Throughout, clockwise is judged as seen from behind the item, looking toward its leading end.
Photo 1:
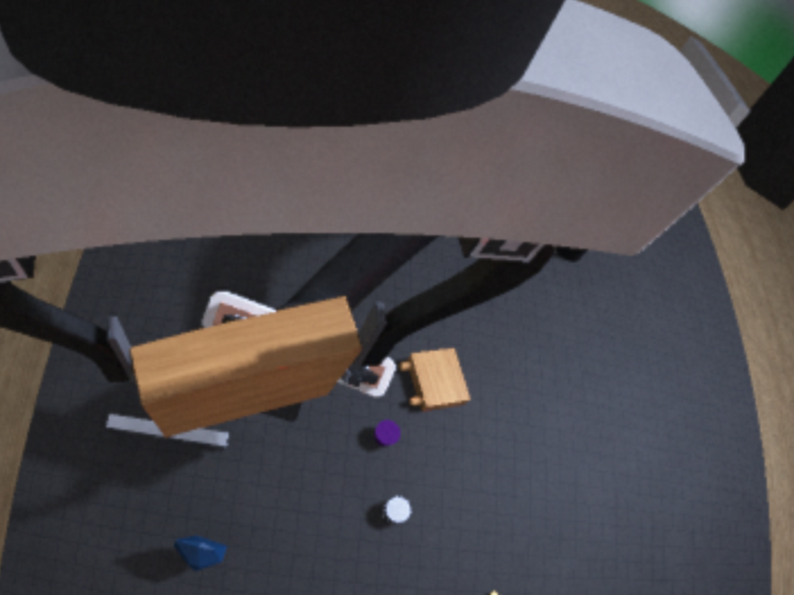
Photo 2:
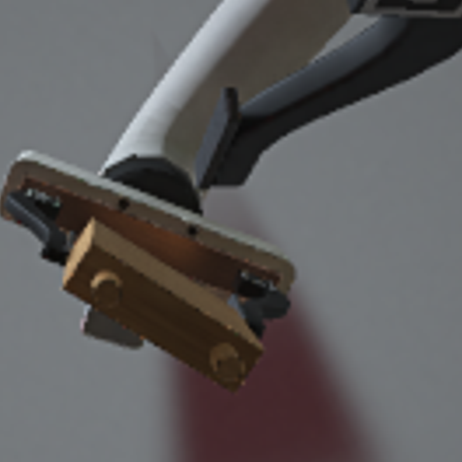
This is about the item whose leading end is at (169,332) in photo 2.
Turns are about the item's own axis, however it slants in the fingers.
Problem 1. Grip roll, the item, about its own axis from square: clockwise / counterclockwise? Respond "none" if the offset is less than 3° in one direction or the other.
Counterclockwise

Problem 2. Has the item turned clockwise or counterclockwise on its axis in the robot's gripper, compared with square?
Counterclockwise
